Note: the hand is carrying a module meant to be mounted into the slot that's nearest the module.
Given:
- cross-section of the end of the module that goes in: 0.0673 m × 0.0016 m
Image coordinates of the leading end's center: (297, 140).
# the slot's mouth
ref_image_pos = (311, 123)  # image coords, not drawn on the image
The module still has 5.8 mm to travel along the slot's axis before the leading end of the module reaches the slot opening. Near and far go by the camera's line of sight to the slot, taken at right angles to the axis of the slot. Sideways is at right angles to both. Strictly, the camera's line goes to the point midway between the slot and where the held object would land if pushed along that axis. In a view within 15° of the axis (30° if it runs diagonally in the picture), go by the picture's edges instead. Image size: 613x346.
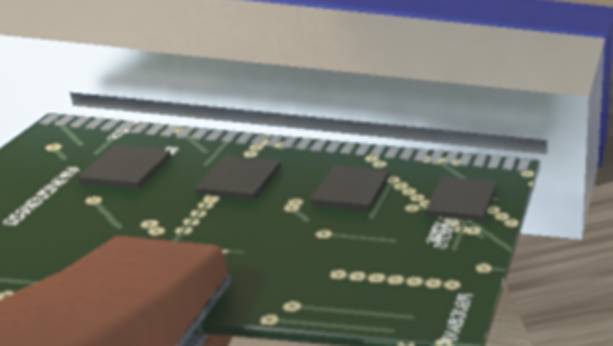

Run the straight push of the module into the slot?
Yes. It's lined up and straight, so slide it straight in.
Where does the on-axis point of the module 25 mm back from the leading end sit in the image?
(228, 227)
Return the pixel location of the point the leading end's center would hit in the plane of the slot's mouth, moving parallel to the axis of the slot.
(311, 124)
